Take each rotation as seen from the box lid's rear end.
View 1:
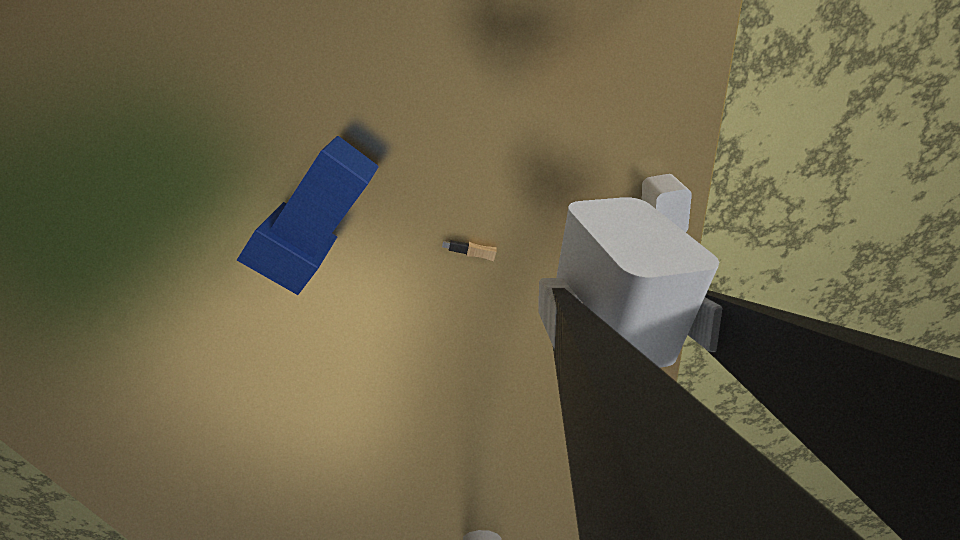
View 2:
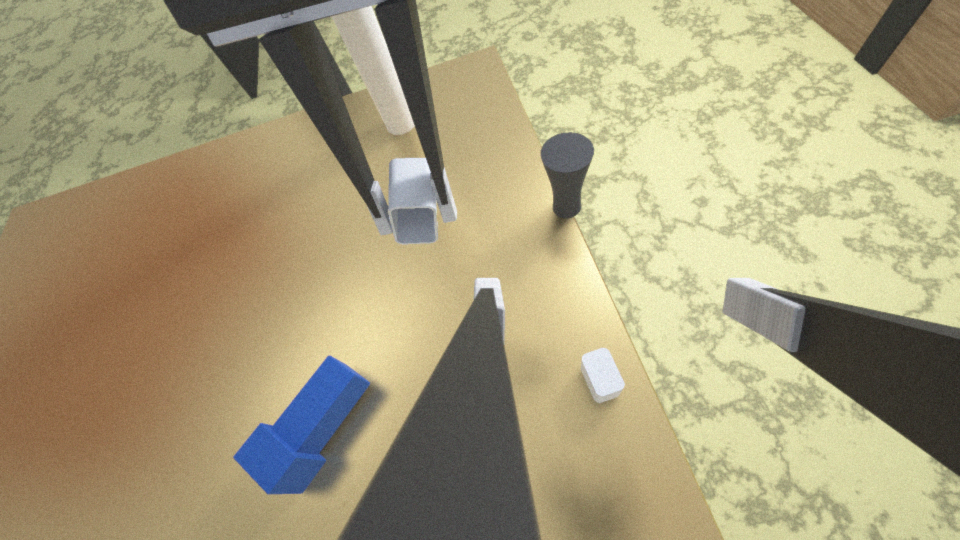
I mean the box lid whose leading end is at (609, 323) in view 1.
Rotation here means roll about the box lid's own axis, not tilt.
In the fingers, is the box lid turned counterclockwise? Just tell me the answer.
yes

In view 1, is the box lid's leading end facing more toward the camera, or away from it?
away
